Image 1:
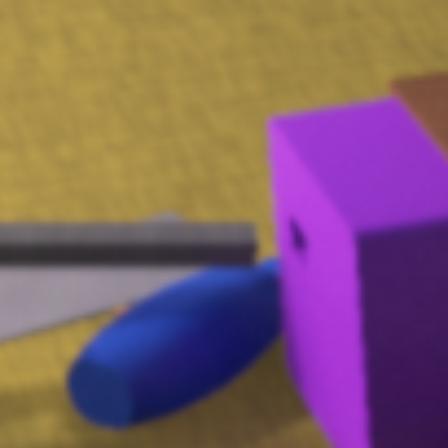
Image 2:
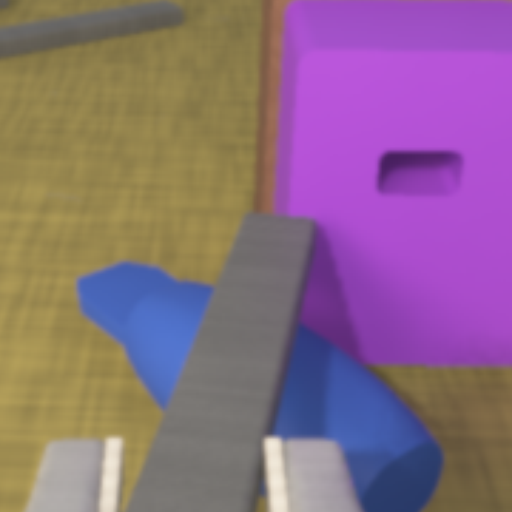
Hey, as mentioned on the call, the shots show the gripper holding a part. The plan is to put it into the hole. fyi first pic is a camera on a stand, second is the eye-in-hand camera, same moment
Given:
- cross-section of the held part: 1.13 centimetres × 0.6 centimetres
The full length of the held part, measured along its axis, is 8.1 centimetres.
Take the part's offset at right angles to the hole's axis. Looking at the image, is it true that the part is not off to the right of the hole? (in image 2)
Yes
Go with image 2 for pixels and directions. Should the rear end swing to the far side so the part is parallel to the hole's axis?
yes
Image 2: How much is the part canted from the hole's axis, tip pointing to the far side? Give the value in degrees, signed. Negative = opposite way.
8.8
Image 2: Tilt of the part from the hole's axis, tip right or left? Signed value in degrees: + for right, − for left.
8.8
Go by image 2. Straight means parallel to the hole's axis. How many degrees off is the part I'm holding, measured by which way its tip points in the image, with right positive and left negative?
8.8°
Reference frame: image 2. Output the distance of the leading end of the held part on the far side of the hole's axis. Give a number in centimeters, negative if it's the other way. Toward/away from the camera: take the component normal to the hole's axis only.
0.15
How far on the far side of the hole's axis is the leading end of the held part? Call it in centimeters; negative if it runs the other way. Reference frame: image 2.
0.15
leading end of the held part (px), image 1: (256, 245)
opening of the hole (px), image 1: (299, 242)
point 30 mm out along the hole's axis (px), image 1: (147, 268)
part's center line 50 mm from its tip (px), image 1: (4, 245)
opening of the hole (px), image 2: (419, 173)
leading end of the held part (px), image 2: (279, 232)
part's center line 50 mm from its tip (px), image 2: (226, 403)
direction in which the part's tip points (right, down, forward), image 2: [0.19, -0.37, 0.91]
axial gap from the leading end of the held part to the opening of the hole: 0.39 cm
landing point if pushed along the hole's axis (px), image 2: (277, 220)
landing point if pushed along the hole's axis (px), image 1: (275, 242)
